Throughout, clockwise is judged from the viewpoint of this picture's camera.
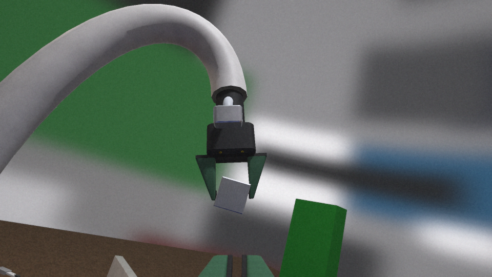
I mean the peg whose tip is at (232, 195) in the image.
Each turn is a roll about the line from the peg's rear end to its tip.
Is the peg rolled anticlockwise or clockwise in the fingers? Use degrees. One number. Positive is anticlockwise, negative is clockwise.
-18
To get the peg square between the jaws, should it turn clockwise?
no
